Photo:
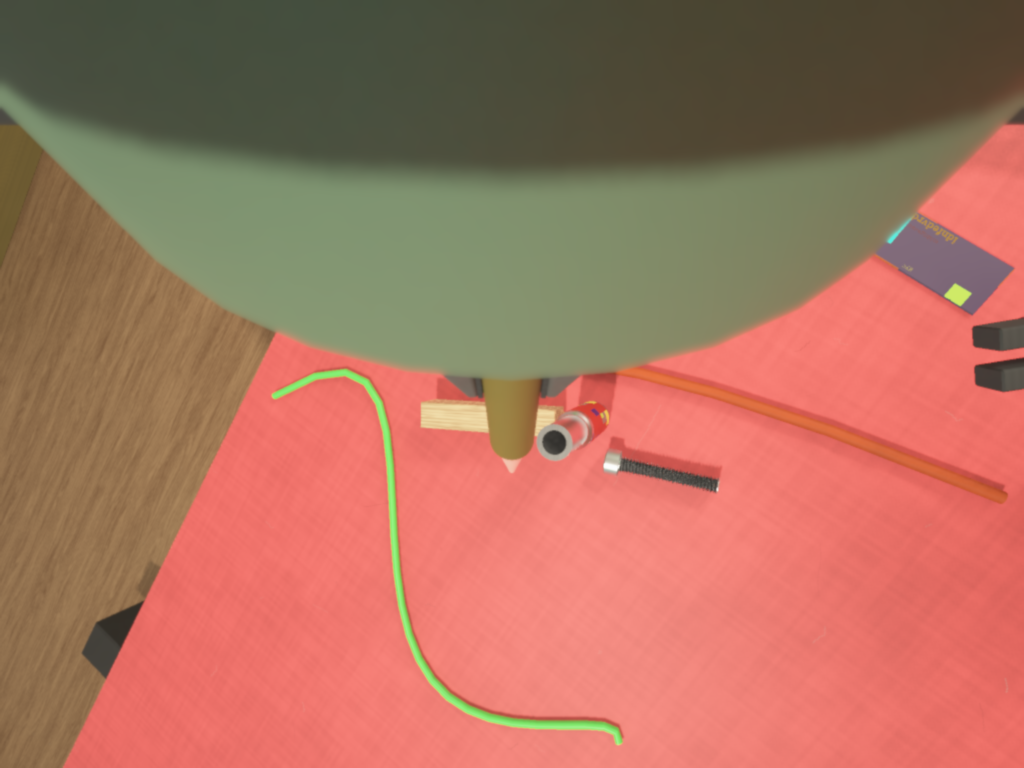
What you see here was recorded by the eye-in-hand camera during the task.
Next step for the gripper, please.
Tilt the gripped dropper's tail end 16° to the left and 25° toward the bottom of the picture, pivoting on its tip. Then push it straight in.
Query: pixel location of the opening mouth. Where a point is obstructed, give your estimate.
(554, 442)
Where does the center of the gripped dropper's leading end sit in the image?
(512, 470)
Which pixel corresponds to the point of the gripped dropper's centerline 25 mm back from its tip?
(512, 450)
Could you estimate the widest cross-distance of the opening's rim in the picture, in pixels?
25
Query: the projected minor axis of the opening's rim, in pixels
24
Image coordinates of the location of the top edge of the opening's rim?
(554, 430)
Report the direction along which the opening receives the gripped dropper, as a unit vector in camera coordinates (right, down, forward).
[0.31, -0.05, 0.95]
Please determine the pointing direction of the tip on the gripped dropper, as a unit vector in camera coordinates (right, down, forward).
[0.00, 0.38, 0.93]
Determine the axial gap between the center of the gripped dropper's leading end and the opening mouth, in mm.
61.0
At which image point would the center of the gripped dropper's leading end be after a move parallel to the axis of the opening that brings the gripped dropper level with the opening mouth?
(554, 442)
